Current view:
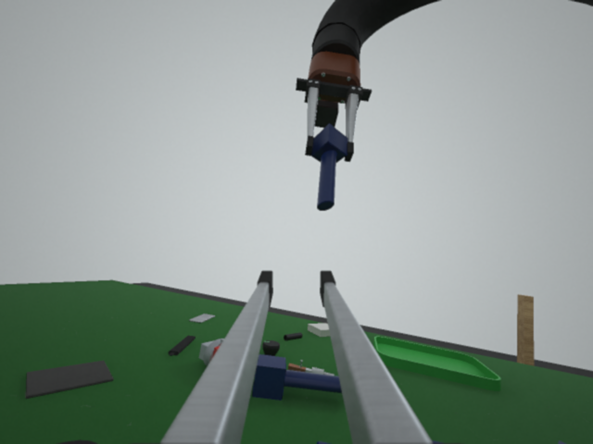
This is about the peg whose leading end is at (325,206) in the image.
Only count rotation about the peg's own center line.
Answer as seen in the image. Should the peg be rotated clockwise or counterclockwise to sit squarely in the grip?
counterclockwise
